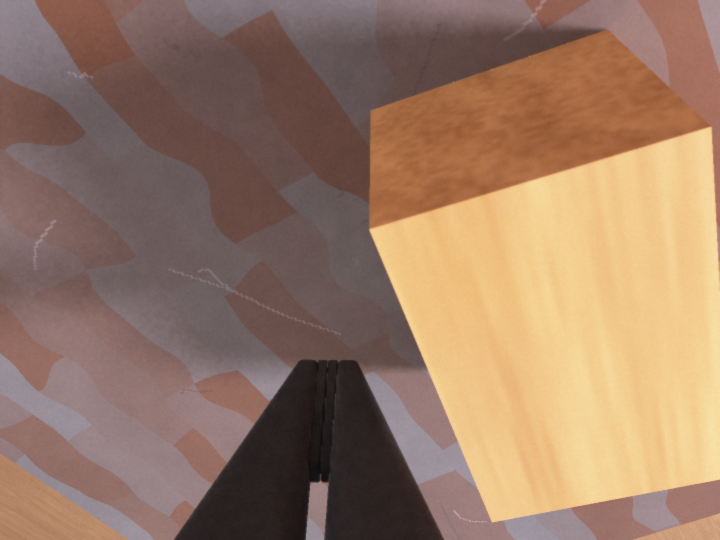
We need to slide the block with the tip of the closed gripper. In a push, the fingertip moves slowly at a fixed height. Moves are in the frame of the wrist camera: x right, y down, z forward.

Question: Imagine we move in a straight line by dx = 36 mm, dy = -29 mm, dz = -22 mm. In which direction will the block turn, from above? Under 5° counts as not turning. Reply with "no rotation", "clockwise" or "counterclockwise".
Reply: clockwise
